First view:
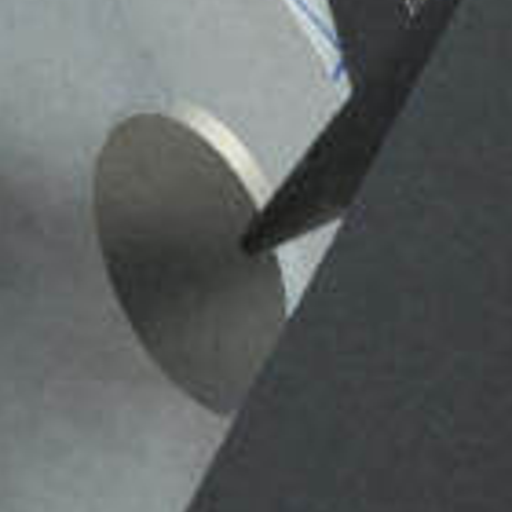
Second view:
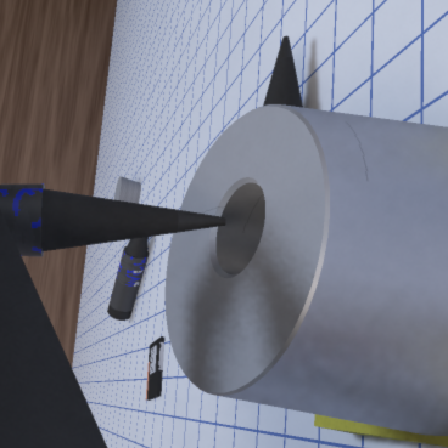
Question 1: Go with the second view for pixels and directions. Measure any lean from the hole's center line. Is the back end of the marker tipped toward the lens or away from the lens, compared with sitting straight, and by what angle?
Away from the lens, 12.6°
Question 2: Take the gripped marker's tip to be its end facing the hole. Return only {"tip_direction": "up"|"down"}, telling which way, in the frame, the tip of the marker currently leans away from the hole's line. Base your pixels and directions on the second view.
{"tip_direction": "up"}
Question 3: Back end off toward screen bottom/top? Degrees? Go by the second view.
Toward screen bottom, 9.8°
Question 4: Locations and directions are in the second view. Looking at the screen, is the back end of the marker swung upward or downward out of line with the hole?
downward
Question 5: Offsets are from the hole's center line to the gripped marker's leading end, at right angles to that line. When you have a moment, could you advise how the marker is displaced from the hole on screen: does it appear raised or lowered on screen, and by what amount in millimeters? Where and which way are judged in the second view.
Raised, 1 mm
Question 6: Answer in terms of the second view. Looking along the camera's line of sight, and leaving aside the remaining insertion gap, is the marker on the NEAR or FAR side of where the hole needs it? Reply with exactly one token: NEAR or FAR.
NEAR
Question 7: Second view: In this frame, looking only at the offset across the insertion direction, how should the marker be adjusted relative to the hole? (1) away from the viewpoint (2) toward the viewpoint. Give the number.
1
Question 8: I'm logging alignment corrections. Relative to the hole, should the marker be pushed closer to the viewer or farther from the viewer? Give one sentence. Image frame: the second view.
It should be pushed farther from the viewer.
